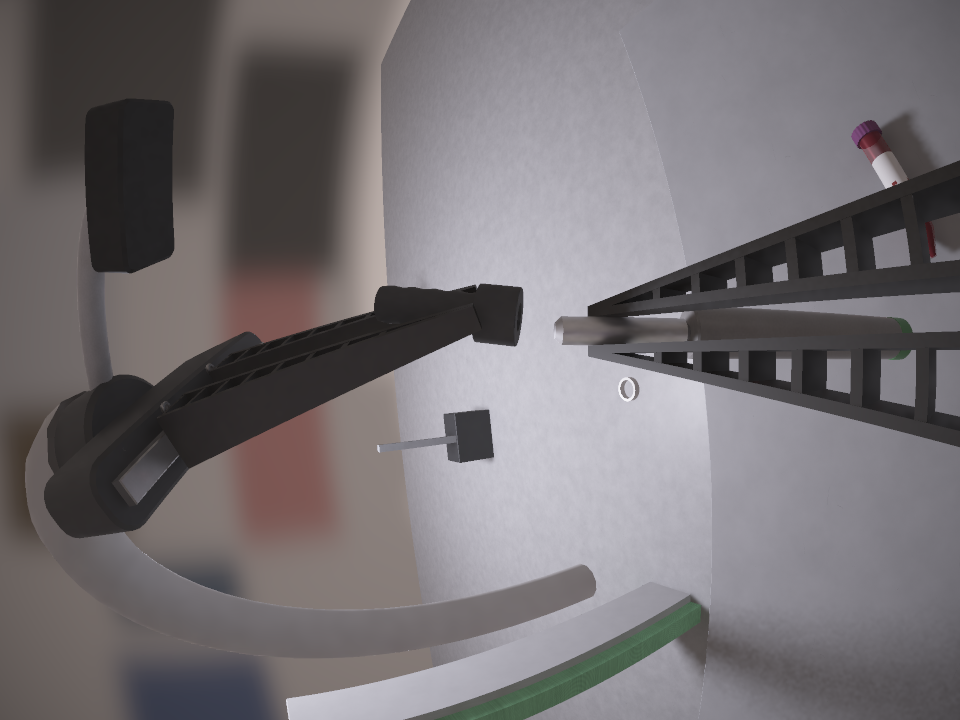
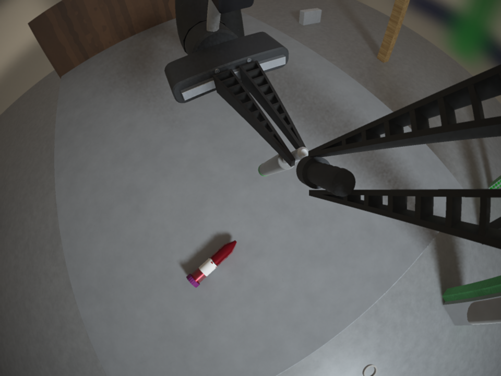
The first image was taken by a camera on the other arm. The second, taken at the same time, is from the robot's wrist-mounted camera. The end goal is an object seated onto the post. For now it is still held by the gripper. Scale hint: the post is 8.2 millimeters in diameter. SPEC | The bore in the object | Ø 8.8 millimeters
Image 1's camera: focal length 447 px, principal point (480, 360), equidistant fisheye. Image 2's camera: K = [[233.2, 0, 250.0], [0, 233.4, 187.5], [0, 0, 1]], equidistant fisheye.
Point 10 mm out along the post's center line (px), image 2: (309, 150)
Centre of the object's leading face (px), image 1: (519, 317)
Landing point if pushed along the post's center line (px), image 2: (305, 171)
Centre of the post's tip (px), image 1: (554, 330)

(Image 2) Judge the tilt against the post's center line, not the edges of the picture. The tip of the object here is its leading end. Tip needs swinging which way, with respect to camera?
Toward the camera.

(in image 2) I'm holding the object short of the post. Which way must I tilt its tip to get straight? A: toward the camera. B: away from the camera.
A
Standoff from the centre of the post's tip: 9.3 mm
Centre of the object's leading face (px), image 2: (310, 170)
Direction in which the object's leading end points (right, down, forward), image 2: [-0.08, -0.19, 0.98]
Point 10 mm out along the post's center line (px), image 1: (519, 330)
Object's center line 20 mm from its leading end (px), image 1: (456, 310)
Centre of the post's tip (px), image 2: (304, 152)
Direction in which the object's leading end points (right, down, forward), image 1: [0.97, 0.12, -0.19]
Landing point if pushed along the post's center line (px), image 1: (549, 317)
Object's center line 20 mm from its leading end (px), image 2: (322, 174)

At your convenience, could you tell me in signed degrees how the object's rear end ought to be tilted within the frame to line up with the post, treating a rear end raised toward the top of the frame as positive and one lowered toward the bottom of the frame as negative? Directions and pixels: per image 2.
+10°

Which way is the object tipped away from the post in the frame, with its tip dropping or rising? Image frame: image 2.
rising

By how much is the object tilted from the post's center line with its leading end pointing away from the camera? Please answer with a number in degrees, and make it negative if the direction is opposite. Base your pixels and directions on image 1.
-10

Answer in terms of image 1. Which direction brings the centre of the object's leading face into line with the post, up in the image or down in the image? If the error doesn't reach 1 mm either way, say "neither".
Down
